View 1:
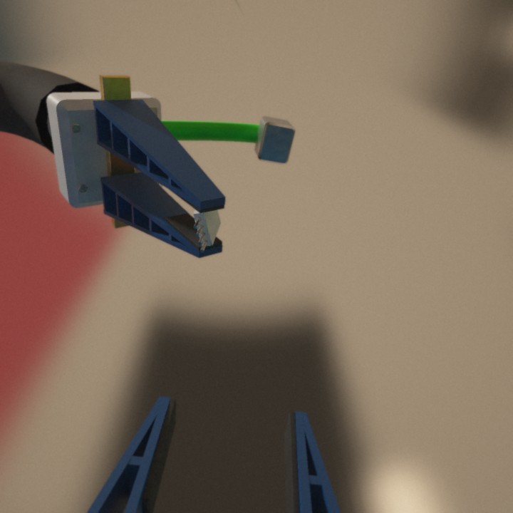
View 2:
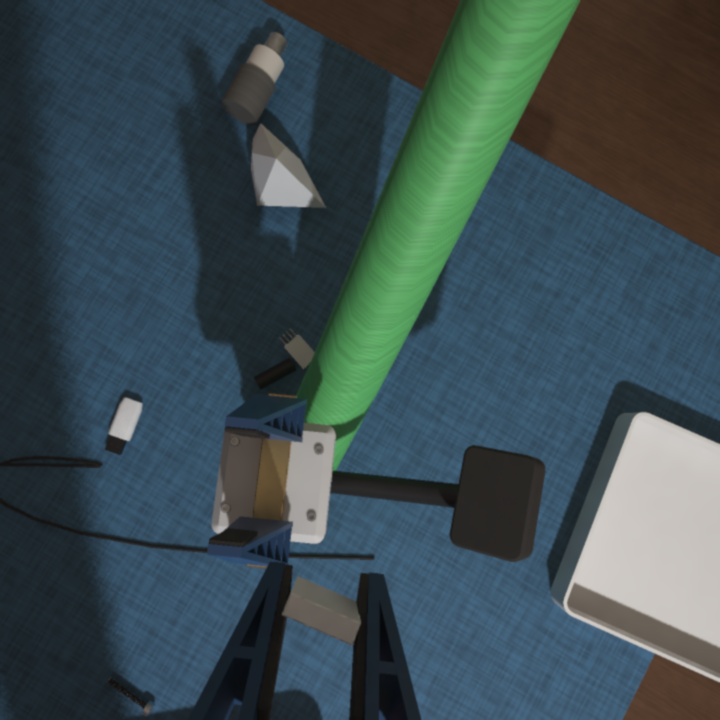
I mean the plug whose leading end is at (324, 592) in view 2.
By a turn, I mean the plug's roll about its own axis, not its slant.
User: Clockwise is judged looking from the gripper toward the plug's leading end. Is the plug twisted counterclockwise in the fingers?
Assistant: no
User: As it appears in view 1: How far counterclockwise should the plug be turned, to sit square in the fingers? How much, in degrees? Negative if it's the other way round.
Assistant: -16.1
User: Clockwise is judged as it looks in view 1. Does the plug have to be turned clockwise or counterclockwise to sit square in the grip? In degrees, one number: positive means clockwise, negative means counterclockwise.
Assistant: 16.1
